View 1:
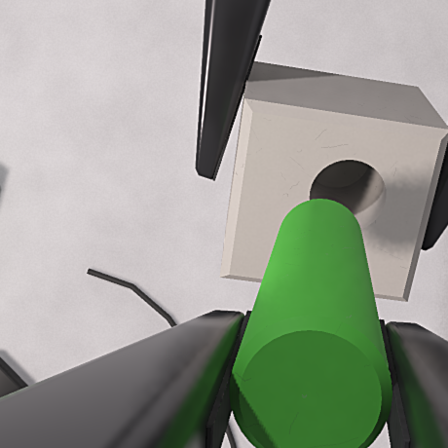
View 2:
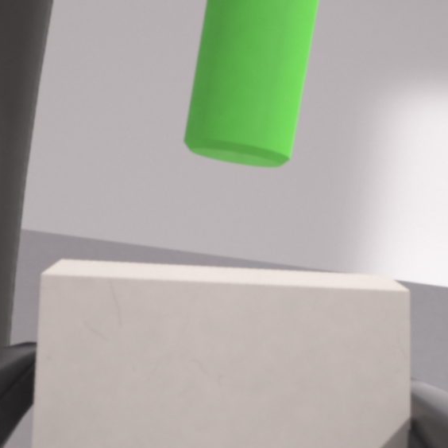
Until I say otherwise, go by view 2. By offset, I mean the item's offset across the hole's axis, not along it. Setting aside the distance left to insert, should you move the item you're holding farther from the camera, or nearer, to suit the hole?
Nearer

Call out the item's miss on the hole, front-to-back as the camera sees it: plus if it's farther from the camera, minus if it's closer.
+4.3 mm

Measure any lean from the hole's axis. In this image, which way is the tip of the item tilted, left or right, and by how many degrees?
Left, 8 degrees

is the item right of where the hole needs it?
yes

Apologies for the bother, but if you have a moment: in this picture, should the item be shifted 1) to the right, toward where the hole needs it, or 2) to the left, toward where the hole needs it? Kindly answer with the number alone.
2

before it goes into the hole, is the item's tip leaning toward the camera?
no
